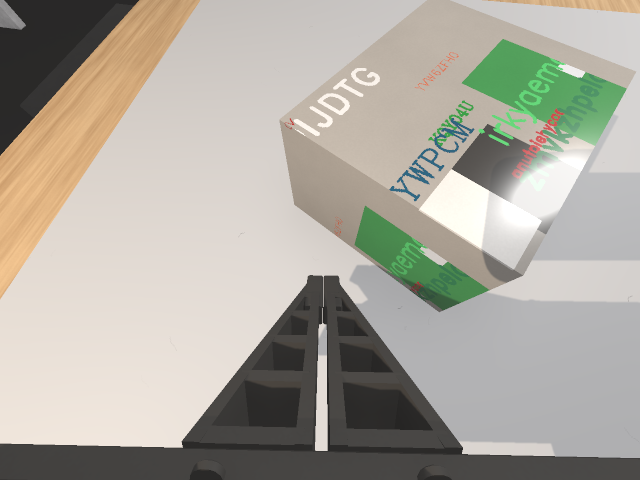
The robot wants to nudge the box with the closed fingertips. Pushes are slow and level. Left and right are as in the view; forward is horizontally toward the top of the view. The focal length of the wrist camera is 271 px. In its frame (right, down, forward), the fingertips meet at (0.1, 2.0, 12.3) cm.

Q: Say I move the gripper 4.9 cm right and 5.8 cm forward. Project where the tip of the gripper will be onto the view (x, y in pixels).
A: (413, 179)

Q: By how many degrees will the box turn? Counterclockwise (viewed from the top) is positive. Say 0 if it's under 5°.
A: 0
